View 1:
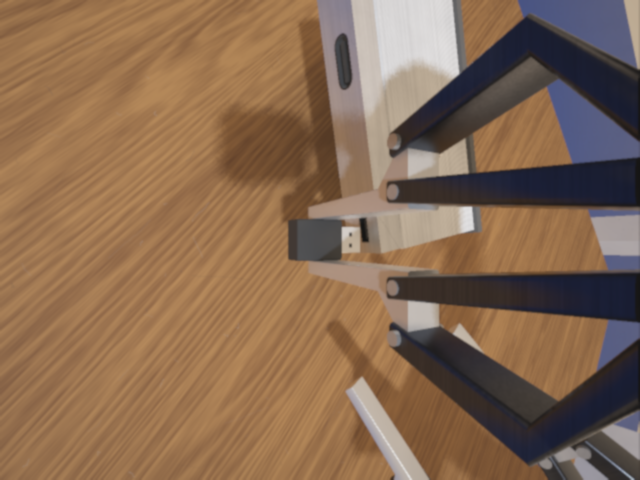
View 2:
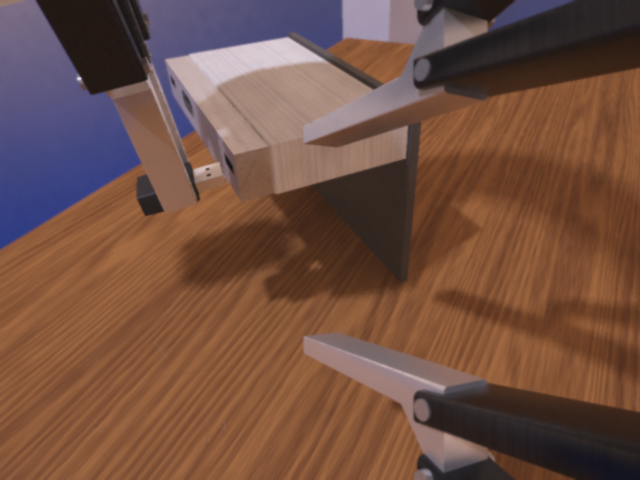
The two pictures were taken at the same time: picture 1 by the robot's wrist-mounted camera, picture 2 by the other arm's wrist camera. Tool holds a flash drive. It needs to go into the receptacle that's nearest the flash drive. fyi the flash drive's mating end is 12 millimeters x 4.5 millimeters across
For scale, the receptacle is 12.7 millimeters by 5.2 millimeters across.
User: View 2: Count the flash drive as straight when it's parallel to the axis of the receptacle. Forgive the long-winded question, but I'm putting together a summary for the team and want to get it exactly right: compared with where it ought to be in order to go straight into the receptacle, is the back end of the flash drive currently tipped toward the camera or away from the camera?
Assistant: Away
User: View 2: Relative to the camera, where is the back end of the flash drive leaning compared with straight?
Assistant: Away from the camera
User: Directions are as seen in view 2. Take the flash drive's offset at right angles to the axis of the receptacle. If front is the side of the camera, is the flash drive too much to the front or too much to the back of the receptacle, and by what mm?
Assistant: Too much to the front, 3.4 mm.
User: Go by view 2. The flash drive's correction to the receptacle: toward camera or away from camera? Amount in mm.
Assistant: Away from camera, 3.4 mm.
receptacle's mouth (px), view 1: (363, 229)
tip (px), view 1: (357, 239)
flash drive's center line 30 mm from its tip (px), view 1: (301, 239)
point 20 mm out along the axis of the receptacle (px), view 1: (332, 235)
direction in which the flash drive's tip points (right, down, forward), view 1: [0.87, 0.00, 0.50]
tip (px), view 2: (223, 172)
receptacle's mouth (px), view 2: (229, 163)
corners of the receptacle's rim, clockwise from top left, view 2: (224, 152), (232, 164), (234, 175), (225, 163)
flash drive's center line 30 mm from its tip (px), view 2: (152, 193)
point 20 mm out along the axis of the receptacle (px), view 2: (182, 175)
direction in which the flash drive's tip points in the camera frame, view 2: [0.95, -0.30, 0.11]
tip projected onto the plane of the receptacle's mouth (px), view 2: (232, 170)
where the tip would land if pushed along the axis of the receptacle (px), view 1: (363, 238)
